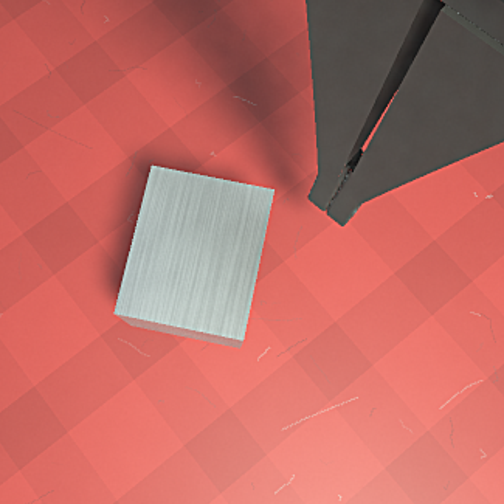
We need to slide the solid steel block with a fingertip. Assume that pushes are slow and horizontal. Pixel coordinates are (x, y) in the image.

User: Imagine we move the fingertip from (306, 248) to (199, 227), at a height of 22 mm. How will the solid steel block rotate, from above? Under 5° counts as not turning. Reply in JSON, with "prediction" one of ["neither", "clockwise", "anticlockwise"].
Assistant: {"prediction": "anticlockwise"}
